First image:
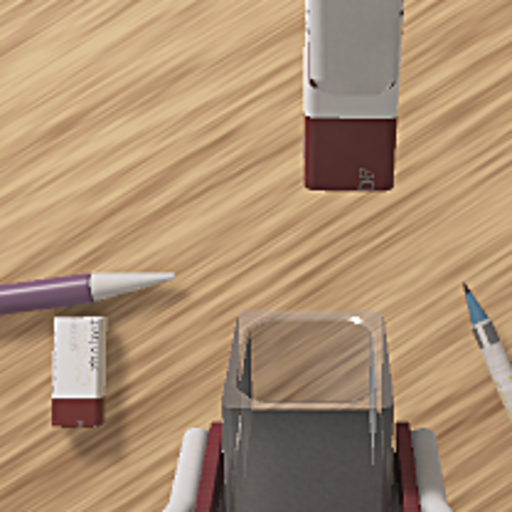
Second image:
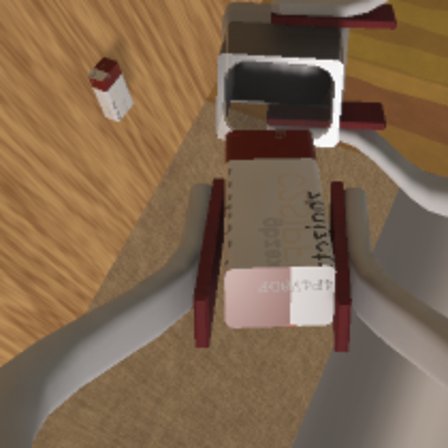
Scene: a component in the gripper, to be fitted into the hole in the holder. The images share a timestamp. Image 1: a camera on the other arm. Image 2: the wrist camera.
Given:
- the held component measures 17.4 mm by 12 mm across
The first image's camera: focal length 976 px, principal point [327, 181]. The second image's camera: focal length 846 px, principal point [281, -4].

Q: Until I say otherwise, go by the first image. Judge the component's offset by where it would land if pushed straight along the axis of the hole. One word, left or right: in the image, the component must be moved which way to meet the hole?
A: left

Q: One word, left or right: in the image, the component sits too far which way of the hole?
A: right

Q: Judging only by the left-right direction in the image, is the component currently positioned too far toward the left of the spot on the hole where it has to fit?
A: No

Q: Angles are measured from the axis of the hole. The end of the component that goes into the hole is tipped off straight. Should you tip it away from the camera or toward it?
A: toward
